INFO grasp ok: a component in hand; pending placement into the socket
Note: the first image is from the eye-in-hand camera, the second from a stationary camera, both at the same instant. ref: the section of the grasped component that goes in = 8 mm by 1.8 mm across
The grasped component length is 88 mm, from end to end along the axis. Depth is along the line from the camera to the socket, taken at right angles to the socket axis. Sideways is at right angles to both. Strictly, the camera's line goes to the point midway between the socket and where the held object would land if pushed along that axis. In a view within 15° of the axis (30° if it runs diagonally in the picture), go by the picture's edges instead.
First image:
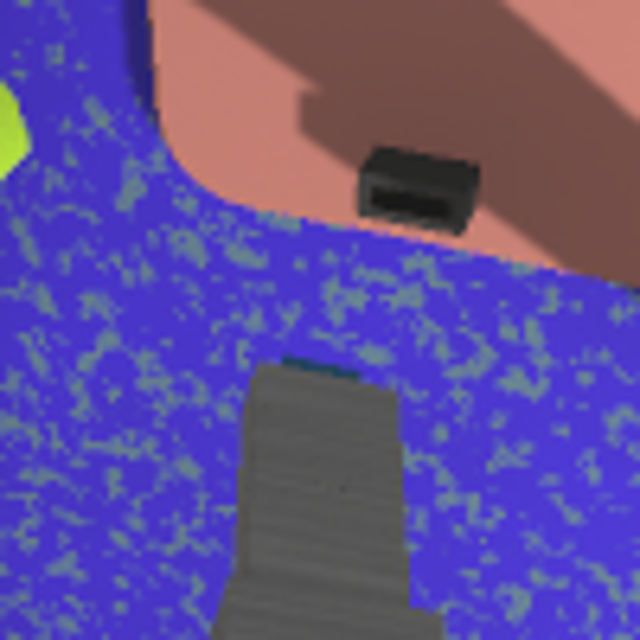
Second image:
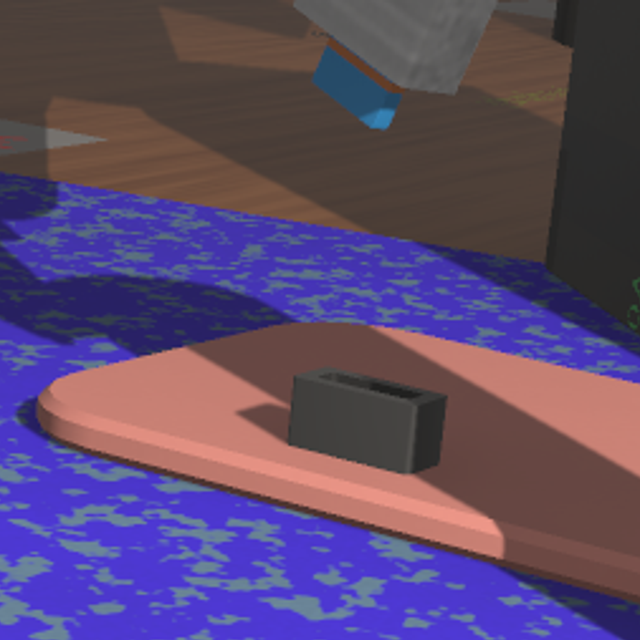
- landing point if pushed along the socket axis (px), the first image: [391, 241]
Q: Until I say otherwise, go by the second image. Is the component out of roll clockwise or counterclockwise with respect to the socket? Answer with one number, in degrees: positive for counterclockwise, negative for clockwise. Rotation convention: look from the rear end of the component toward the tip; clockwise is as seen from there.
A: -15
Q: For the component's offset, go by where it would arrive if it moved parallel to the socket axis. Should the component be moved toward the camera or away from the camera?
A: away from the camera
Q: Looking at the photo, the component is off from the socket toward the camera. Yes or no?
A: Yes
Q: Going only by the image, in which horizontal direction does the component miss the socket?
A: Leftward
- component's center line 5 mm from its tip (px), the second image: [373, 49]
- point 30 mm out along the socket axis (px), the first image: [316, 370]
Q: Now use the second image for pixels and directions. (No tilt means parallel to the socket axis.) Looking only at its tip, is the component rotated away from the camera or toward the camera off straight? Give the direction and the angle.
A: Away from the camera, 9°
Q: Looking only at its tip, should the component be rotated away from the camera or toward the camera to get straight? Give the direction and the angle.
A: Toward the camera, 9°
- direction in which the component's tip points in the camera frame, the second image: [-0.40, 0.81, 0.42]
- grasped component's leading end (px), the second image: [348, 105]
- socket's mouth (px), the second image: [370, 385]
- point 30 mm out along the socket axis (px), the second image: [410, 26]
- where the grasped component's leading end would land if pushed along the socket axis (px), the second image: [318, 390]
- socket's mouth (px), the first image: [409, 204]
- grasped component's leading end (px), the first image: [319, 369]
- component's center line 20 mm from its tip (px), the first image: [319, 510]
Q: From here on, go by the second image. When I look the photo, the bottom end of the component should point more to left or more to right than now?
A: right
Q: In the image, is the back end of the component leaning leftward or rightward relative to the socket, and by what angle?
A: Rightward, 17°
